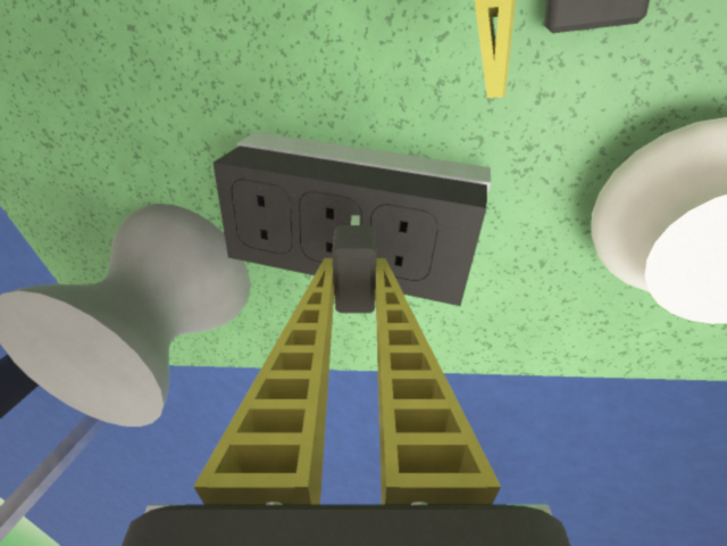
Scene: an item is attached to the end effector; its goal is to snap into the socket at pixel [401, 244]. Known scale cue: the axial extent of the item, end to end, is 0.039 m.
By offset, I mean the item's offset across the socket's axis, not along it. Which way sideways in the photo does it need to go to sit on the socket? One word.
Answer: right

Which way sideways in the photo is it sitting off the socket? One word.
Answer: left

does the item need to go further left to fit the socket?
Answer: no

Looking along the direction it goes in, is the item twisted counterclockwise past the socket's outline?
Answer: Yes.

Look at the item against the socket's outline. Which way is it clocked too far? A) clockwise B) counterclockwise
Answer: B

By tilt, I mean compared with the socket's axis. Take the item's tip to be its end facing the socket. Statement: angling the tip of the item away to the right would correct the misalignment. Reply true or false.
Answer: true
